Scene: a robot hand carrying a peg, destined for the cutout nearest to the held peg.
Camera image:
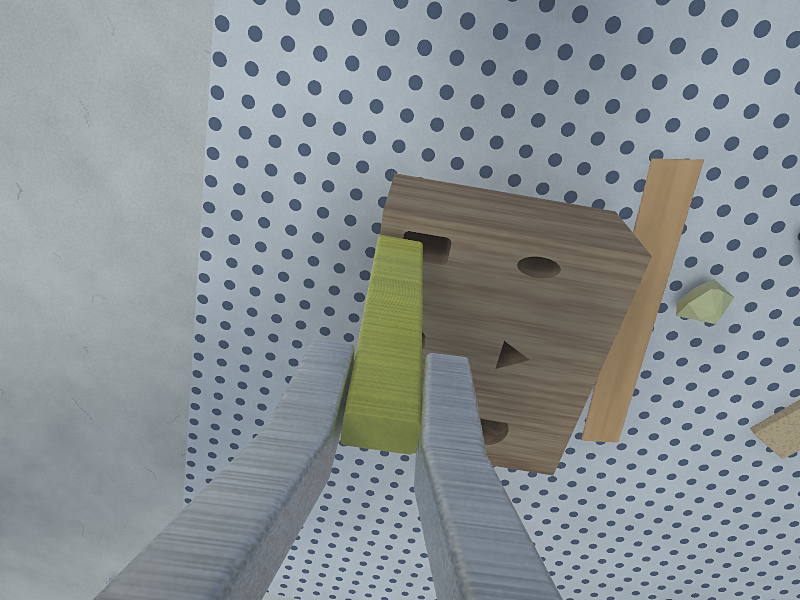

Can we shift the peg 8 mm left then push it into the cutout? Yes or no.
No. That move goes the wrong way. Swing the peg's back end 2.3° left, pivoting on its tip. Shift the peg 8 mm right. Then push it straight in.
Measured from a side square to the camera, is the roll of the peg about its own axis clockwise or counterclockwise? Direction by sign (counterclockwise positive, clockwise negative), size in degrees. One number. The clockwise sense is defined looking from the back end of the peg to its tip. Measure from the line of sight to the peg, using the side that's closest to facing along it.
-4.1
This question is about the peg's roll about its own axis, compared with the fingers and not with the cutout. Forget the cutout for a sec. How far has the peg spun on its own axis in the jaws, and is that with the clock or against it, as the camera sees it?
4.0 degrees with the clock
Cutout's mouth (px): [425, 248]
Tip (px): [398, 250]
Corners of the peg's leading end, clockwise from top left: [378, 234], [423, 242], [418, 266], [374, 258]
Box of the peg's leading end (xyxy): [374, 234, 423, 266]
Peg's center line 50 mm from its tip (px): [388, 350]
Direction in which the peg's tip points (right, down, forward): [0.03, -0.52, 0.85]
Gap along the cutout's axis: 5 mm
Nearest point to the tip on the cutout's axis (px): [425, 254]
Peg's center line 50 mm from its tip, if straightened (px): [379, 347]
